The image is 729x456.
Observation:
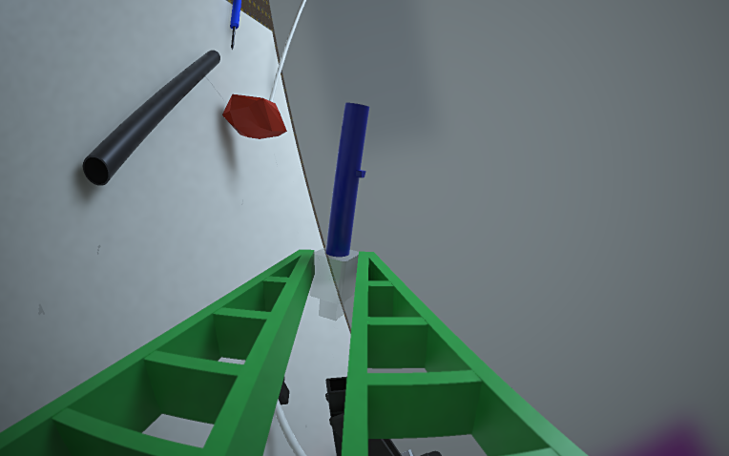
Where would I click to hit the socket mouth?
(339, 384)
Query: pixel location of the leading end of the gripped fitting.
(331, 315)
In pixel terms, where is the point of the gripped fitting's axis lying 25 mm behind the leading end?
(340, 233)
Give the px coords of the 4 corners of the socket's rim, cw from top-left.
(329, 379), (348, 377), (351, 389), (330, 391)
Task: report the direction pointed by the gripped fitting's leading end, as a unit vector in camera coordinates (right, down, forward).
[-0.15, 0.99, 0.07]
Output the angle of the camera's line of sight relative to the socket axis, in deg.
53
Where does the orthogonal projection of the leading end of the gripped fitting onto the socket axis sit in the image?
(333, 316)
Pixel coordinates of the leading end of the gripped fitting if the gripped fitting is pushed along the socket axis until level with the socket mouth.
(337, 382)
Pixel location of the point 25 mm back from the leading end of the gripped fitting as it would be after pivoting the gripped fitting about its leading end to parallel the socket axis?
(325, 233)
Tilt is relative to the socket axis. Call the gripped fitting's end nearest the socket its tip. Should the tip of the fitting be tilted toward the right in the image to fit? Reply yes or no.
yes
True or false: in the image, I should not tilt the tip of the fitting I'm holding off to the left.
True
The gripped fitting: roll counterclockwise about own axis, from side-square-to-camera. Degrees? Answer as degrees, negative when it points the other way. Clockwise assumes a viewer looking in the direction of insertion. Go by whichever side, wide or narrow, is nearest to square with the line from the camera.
-24
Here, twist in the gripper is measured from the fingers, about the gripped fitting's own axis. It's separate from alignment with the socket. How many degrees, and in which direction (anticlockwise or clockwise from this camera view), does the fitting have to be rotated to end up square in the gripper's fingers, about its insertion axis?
21°, anticlockwise
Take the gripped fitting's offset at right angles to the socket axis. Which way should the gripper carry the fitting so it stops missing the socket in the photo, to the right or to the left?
It should carry it to the right.
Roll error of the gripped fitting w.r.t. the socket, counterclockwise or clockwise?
Clockwise
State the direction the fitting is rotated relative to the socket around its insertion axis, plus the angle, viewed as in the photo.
clockwise, 30°
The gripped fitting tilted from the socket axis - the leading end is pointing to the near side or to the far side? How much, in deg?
1° to the near side
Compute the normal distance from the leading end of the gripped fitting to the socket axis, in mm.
1.2
